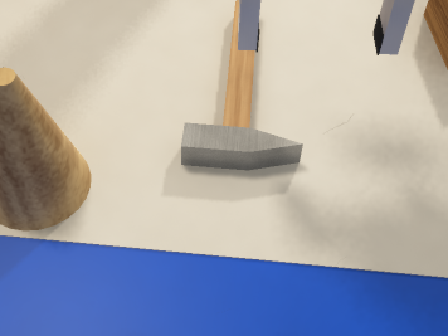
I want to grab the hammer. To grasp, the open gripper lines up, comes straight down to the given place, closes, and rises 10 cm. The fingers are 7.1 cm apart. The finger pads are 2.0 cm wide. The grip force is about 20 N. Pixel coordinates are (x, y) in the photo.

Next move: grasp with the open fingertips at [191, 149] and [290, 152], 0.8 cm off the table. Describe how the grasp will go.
A finger hits the hammer on the way in.
